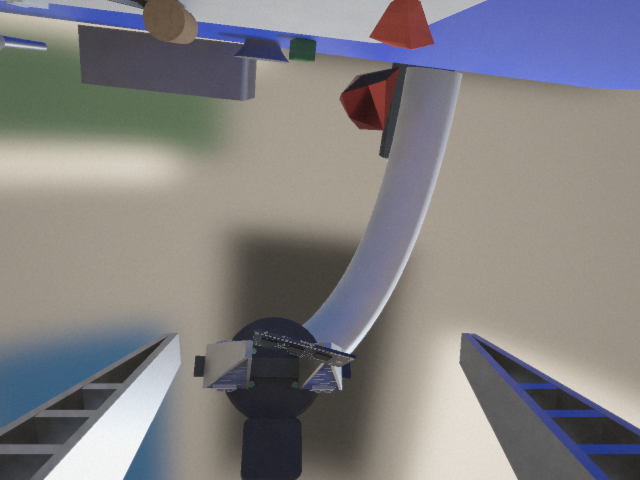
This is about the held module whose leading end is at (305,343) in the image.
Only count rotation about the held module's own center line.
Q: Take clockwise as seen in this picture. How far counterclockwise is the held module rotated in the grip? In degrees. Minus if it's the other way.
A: -13
